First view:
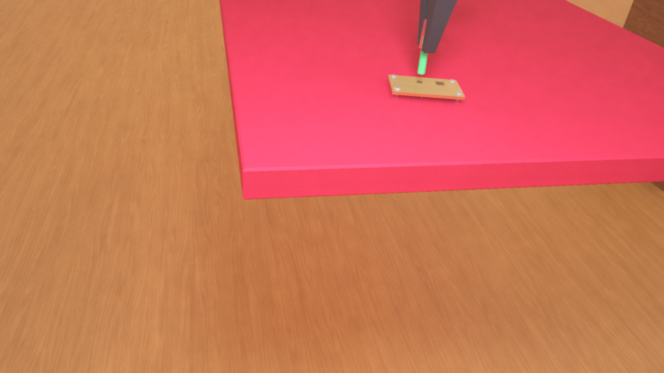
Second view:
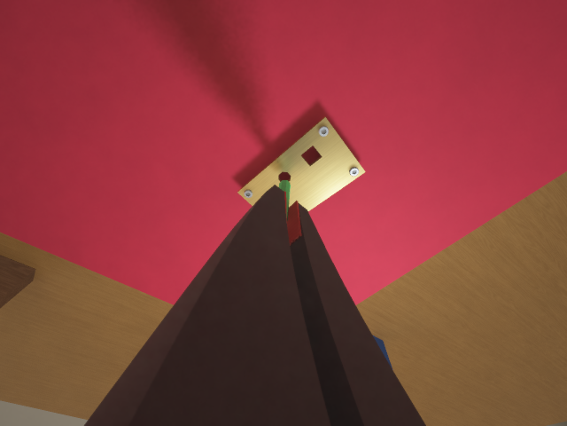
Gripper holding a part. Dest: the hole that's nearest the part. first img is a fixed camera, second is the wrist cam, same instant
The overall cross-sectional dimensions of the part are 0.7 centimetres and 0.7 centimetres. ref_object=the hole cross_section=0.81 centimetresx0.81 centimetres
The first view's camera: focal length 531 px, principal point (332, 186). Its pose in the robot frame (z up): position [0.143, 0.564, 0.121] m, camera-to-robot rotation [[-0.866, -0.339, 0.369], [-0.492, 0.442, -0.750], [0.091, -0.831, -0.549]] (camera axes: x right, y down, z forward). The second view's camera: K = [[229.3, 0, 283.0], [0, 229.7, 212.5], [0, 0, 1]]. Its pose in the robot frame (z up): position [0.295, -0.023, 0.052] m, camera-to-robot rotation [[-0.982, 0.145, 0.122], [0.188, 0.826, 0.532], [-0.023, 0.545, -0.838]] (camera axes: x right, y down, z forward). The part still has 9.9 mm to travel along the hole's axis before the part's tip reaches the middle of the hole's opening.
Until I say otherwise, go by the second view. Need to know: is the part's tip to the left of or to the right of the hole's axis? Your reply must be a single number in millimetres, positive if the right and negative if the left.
0

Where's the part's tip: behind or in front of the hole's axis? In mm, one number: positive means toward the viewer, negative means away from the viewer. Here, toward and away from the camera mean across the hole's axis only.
0
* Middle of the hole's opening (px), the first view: (419, 81)
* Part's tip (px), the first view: (421, 73)
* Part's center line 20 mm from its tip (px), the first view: (423, 54)
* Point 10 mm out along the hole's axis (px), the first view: (421, 72)
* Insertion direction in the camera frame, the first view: [-0.09, 0.83, 0.55]
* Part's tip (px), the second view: (284, 184)
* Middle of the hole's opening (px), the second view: (284, 177)
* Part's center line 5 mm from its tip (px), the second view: (284, 188)
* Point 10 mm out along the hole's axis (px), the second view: (284, 184)
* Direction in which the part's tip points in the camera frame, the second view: [0.06, -0.55, 0.83]
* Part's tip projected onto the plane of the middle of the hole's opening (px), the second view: (285, 178)
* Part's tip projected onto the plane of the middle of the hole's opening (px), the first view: (419, 81)
